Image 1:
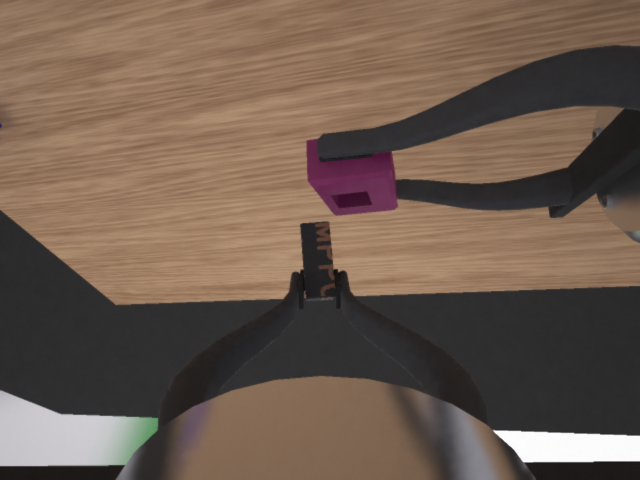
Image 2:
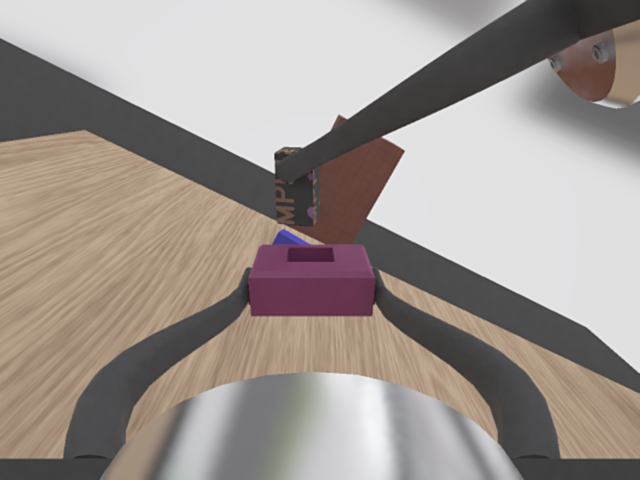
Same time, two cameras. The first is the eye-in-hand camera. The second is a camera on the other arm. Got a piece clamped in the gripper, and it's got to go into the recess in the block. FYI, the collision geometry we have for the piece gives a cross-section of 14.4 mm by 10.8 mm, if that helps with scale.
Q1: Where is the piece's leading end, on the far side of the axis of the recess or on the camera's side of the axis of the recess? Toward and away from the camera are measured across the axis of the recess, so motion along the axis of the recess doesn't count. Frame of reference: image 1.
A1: Far side

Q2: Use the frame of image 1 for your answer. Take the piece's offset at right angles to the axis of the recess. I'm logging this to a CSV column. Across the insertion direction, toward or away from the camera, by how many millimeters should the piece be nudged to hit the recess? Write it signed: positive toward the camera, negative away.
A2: 7.6

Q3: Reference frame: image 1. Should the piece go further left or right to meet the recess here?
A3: right

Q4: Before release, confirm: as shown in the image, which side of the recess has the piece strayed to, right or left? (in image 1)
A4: Left

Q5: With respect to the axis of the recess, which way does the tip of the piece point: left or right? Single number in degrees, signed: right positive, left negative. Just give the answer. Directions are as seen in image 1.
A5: -3

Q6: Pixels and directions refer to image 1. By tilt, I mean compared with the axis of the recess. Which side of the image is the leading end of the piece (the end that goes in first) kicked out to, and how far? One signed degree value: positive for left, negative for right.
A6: 3°

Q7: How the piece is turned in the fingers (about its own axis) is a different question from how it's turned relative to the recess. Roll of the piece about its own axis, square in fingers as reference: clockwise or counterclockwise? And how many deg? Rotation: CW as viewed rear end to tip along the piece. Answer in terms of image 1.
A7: 1° clockwise

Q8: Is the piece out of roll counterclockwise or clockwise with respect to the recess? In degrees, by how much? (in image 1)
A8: 14° clockwise

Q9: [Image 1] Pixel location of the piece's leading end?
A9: (314,226)

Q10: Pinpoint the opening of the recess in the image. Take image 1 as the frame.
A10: (352,200)

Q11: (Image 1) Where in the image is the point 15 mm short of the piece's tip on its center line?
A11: (317,265)

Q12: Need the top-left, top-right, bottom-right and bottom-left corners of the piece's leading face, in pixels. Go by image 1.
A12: (301,223), (327,221), (326,229), (302,231)

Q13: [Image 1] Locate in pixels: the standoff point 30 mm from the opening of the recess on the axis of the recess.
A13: (356,281)

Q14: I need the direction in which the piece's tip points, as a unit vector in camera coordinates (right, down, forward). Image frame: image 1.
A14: [-0.08, -0.97, 0.23]

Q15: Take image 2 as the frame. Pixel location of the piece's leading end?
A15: (298,221)

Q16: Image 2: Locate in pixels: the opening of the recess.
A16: (310,254)

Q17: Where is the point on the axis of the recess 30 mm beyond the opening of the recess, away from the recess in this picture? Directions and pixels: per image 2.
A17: (310,171)

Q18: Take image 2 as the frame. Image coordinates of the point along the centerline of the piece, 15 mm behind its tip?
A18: (298,183)

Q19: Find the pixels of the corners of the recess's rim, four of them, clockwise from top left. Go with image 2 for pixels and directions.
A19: (288,247), (332,247), (334,261), (286,261)

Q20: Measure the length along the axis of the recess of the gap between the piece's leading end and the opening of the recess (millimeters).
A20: 7.5

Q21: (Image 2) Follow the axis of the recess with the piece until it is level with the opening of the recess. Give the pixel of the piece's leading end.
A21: (299,238)

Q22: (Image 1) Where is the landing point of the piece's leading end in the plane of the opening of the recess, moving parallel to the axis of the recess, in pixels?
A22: (314,208)
